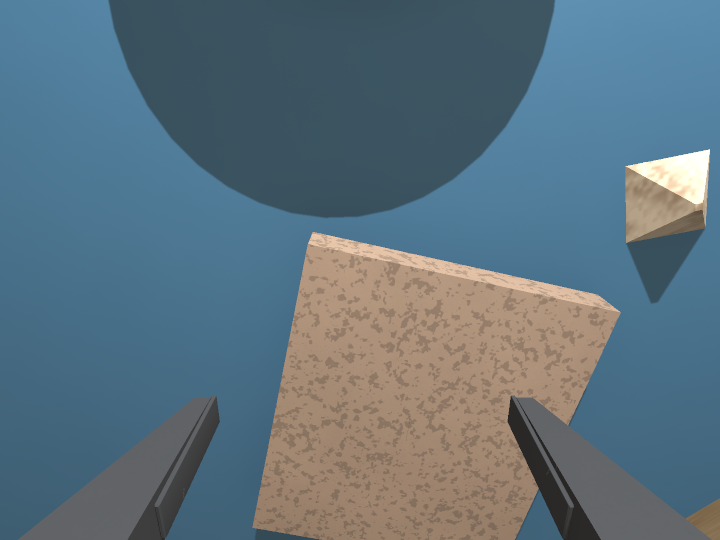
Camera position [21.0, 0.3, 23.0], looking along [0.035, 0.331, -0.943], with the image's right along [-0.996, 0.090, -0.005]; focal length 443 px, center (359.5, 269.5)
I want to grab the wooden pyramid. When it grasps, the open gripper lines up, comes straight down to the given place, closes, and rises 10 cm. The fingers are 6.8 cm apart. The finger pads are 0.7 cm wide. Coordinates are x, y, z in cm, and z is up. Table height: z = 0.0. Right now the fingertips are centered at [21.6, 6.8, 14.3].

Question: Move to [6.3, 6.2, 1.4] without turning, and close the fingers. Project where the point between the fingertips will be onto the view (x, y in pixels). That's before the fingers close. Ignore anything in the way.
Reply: [671, 211]

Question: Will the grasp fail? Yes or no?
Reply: Yes
